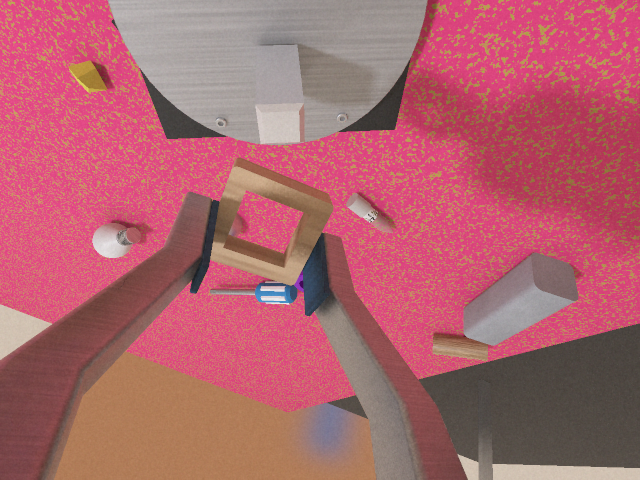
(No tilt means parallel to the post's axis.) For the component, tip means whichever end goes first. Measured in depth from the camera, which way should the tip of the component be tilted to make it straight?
Toward the camera

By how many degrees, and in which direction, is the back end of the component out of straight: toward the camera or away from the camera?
24.6°, toward the camera

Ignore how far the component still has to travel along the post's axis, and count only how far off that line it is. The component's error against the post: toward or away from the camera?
Toward

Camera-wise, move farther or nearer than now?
Farther

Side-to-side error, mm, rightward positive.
-5.7 mm

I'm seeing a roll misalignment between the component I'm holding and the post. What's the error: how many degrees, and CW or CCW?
26.9° CW

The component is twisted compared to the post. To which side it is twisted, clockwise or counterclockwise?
Clockwise
